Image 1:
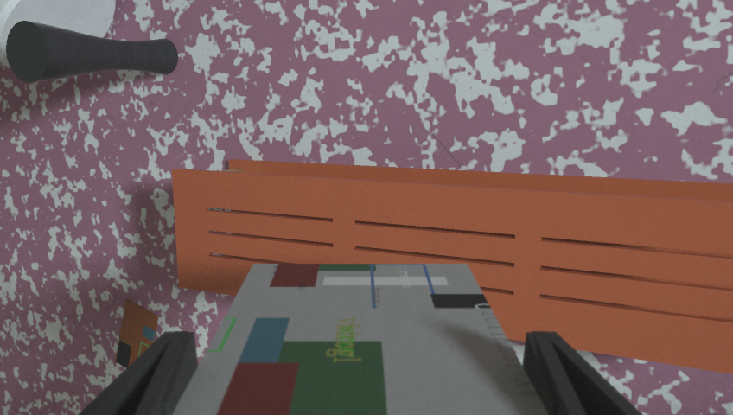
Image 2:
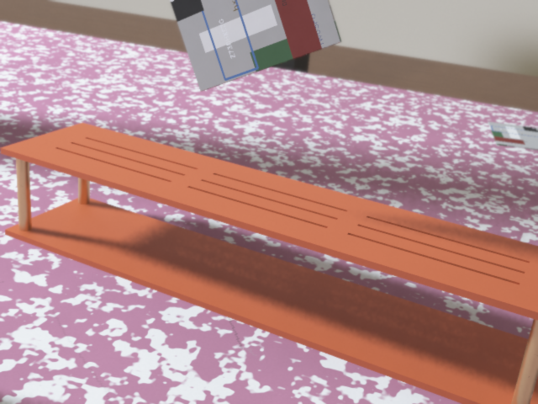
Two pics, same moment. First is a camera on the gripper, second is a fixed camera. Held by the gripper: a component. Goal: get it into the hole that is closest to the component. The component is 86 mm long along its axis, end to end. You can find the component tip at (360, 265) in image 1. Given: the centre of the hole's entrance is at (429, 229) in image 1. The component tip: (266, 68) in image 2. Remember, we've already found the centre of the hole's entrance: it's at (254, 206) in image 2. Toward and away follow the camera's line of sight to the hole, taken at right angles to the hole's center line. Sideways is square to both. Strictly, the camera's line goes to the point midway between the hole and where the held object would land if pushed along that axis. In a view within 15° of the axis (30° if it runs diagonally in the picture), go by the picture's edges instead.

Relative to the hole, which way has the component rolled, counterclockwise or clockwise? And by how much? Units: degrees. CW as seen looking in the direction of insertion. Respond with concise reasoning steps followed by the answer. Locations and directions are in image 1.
Across its tip, its midline runs from (259, 265) to (461, 265)
Matched to the hole, that would run from (259, 267) to (461, 263)
So it's rolled about 1° clockwise
Final answer: 1° clockwise
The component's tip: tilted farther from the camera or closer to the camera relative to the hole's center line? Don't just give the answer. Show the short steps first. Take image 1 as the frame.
Tip at (360, 265)
50 mm back along its center line: (360, 341)
If it were straight, that would be at (240, 327)
The difference has a component of 82.2 px closer to the camera
At about 4.29 px/mm, that's 82.2 / 4.29 = 19.2 mm
Its back end leans asin(19.2 / 50) = 23° that way, so its tip points farther from the camera
Final answer: Farther
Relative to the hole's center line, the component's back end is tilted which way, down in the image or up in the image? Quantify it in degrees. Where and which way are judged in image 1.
14° down
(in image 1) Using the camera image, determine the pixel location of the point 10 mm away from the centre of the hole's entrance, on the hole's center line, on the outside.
(416, 235)
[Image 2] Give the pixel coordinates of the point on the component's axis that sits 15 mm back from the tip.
(251, 22)
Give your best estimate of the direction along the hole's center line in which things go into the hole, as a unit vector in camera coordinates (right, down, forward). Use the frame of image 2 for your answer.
[-0.09, 0.92, 0.38]
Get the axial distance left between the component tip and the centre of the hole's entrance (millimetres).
47.4
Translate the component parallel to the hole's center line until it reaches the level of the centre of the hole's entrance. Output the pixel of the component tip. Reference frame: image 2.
(254, 205)
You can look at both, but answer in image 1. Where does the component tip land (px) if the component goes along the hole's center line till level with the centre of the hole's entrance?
(429, 229)
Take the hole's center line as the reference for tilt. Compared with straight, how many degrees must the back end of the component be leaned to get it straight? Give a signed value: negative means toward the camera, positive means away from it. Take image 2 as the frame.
-14°
